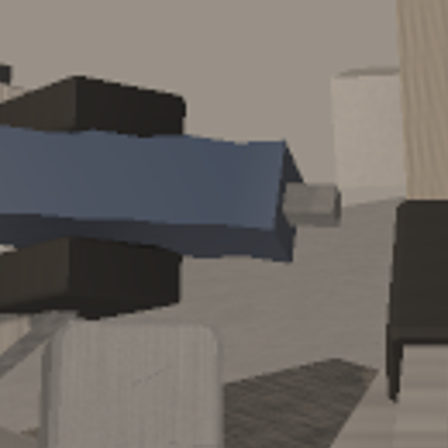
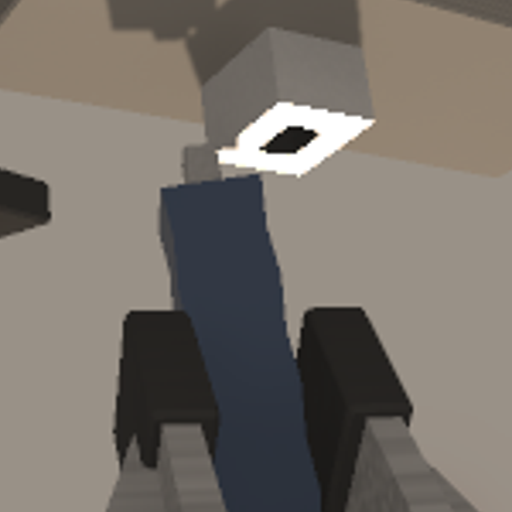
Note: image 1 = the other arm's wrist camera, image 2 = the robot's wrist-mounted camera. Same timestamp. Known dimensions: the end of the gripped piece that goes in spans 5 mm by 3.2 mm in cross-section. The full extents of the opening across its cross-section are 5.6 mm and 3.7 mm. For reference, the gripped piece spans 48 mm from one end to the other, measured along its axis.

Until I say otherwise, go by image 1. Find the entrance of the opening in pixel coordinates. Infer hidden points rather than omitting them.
(344, 126)
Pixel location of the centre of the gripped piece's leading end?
(337, 206)
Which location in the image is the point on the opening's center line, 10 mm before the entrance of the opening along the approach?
(248, 130)
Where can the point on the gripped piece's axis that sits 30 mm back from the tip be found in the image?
(43, 189)
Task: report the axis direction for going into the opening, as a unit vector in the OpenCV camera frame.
[0.99, -0.05, -0.09]
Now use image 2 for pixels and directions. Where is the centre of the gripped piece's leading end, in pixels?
(198, 153)
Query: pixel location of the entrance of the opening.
(290, 141)
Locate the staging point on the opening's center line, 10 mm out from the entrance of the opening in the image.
(303, 239)
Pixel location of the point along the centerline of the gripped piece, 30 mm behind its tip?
(253, 467)
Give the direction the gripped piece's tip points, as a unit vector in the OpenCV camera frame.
[-0.10, -0.92, 0.38]
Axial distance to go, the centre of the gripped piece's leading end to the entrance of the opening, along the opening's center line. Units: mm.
0 mm
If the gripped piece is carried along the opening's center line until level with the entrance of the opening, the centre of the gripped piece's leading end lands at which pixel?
(198, 150)
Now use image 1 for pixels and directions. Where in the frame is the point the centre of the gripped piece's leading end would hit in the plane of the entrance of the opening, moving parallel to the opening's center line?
(341, 205)
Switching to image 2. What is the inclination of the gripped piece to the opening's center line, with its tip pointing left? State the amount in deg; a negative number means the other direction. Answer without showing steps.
5
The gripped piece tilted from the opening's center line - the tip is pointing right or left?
left
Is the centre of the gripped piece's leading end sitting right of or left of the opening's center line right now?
left
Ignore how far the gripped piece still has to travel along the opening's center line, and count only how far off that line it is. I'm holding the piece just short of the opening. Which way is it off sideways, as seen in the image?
Left.
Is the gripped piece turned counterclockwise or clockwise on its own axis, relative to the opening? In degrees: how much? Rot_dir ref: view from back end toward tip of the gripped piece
Hard to tell from this view: somewhere between 24 degrees counterclockwise and 55 degrees counterclockwise. A closer look or another angle would help.
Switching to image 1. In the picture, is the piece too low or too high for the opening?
It's too low in the picture.
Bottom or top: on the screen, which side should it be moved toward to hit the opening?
top
